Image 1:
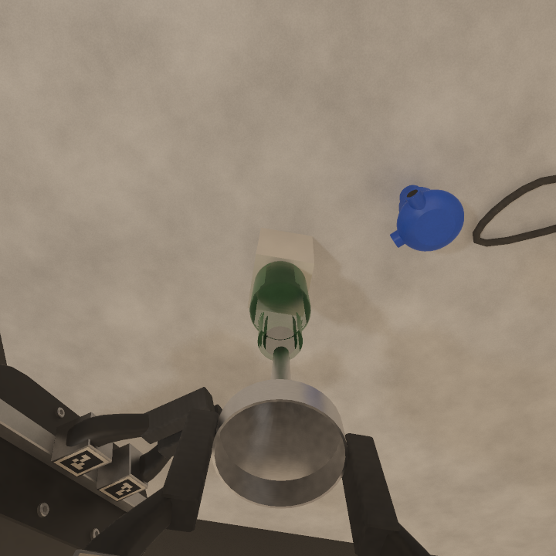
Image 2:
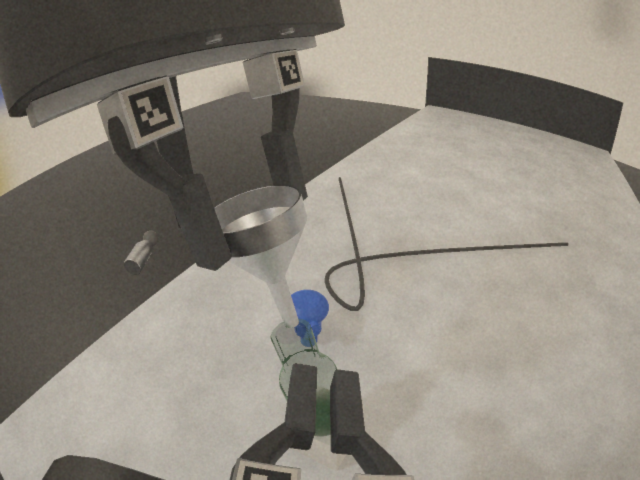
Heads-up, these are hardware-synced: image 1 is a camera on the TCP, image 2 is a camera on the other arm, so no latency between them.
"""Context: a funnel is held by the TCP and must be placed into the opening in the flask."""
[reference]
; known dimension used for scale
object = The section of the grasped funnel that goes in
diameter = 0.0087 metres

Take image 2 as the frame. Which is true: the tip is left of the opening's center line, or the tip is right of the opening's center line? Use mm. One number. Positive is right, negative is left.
2

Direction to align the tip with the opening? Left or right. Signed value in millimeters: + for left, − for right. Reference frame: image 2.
2
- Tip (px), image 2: x=291, y=322
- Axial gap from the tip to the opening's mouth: 6 mm
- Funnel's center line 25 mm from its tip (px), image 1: x=280, y=385
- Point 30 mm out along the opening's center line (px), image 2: x=272, y=284
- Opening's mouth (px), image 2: x=290, y=332
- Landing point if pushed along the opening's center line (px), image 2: x=295, y=332
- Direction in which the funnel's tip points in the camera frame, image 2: [0.22, 0.85, 0.49]
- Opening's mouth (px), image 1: x=280, y=341
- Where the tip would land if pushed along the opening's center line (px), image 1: x=281, y=346
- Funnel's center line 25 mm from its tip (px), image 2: x=276, y=281

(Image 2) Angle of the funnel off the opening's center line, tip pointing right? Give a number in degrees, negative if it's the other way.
0

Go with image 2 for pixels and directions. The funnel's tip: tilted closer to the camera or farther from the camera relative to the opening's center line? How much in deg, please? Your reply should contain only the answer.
0°
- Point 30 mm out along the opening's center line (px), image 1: x=280, y=378
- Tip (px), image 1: x=281, y=353
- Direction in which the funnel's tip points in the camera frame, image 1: [0.02, -0.32, 0.95]

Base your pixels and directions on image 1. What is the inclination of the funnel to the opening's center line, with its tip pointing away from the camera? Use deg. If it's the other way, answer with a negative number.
0
